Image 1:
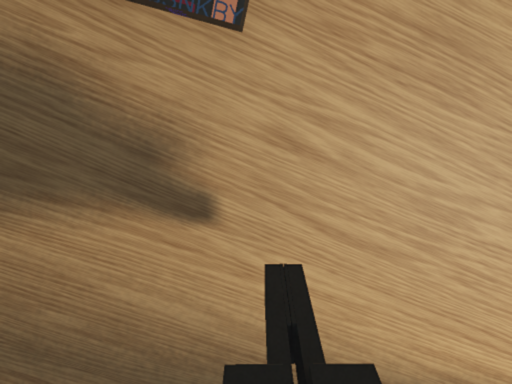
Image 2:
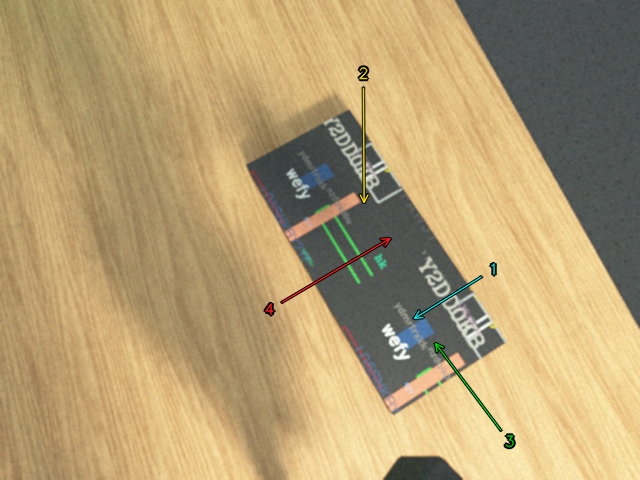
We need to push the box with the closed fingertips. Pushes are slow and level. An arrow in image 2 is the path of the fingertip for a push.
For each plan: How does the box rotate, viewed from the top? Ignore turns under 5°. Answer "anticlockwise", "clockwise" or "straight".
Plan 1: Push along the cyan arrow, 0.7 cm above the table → clockwise
